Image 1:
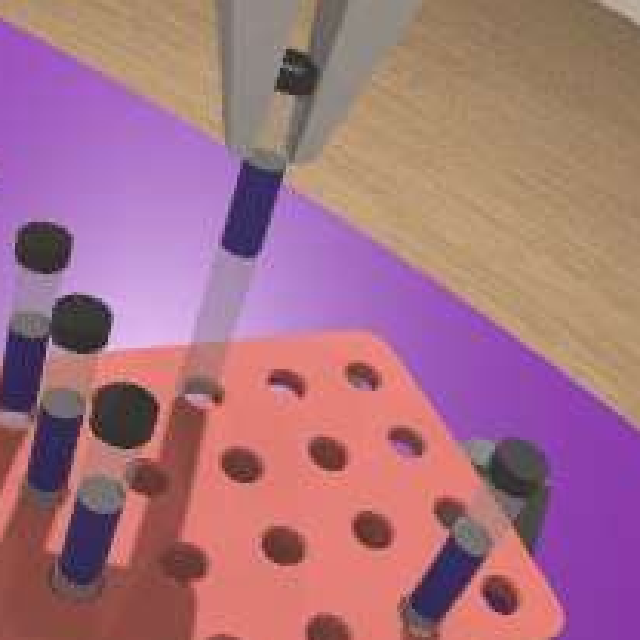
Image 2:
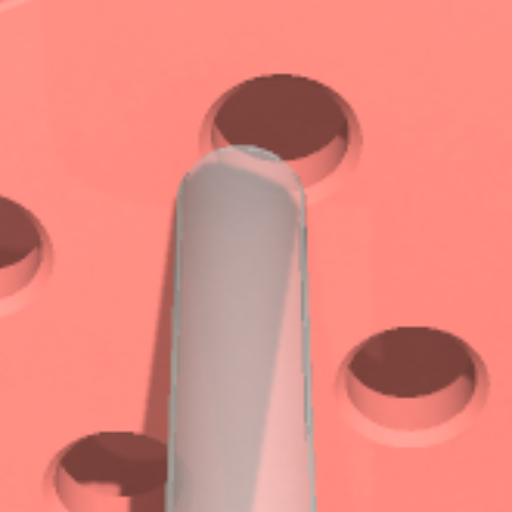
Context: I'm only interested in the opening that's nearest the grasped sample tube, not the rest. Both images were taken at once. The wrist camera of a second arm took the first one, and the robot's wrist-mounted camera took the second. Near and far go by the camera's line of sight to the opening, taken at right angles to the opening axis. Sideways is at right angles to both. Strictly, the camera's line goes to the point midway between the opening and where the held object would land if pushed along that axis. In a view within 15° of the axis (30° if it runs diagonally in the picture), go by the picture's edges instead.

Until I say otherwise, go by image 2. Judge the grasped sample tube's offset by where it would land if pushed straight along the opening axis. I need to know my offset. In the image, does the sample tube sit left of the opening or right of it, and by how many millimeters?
Left of it, 3 mm
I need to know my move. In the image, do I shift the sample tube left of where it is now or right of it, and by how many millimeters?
Right of it, 3 mm
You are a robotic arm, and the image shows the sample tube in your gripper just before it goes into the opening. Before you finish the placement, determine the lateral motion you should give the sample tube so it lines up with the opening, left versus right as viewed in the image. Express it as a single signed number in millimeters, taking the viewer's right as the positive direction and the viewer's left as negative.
+3 mm
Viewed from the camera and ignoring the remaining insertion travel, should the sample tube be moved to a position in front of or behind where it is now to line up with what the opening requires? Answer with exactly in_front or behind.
in_front
